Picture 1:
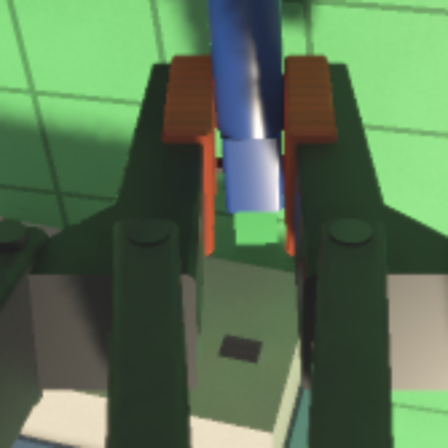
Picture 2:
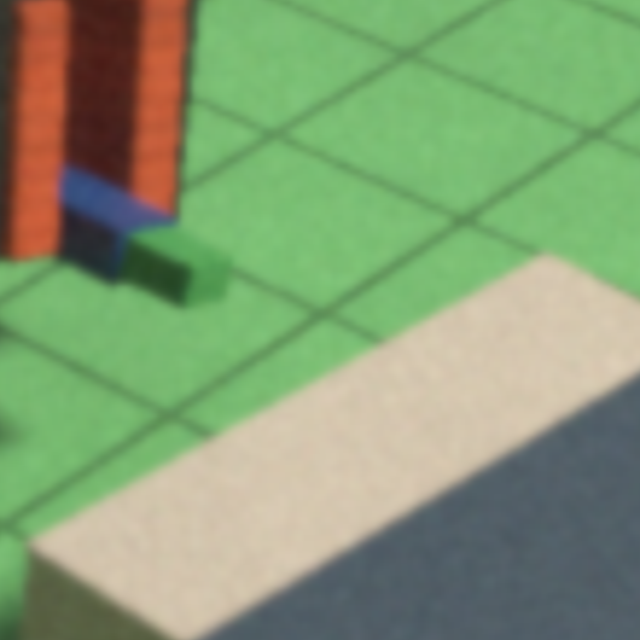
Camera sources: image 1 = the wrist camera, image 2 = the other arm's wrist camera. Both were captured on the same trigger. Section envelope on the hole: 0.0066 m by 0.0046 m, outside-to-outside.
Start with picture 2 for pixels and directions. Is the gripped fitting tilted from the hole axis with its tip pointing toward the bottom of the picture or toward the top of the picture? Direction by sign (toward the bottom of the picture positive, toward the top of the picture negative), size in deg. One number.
-3
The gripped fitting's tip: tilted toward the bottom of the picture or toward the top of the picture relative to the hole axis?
up
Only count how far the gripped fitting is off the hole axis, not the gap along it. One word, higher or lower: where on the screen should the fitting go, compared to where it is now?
lower
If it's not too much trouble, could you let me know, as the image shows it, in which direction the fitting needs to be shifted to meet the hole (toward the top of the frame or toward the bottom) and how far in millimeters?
Toward the bottom of the frame, 1.8 mm
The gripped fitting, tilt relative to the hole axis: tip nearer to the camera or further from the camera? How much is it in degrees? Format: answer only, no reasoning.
further, 1°
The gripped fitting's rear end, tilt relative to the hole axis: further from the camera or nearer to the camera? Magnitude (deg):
nearer, 1°
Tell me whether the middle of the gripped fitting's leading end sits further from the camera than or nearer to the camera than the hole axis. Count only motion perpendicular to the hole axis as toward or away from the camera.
further
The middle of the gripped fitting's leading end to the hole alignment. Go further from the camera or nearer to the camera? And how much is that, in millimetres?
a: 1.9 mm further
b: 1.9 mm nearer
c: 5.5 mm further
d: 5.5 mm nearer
b
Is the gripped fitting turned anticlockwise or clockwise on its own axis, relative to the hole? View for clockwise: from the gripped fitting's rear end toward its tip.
anticlockwise
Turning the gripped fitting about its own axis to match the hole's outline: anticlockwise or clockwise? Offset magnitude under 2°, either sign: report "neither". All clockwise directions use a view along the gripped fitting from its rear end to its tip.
clockwise
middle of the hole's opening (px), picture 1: x=240, y=348
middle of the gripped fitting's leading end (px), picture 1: x=257, y=234
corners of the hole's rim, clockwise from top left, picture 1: x=224, y=334, x=263, y=341, x=256, y=363, x=217, y=355
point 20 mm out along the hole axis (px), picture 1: x=240, y=269
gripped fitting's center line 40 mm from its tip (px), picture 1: x=244, y=19
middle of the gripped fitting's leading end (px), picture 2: x=209, y=283
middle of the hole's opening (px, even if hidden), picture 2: x=450, y=445
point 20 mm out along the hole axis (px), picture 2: x=266, y=340
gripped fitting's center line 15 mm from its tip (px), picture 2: x=78, y=220
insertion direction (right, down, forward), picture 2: [0.68, 0.50, -0.53]
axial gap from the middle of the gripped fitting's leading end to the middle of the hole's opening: 29.0 mm
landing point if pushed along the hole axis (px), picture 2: x=471, y=431
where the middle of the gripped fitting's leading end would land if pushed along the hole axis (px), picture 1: x=256, y=352
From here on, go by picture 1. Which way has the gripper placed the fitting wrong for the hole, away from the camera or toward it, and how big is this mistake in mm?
Toward the camera, 0.8 mm.
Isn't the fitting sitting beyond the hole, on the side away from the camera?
No
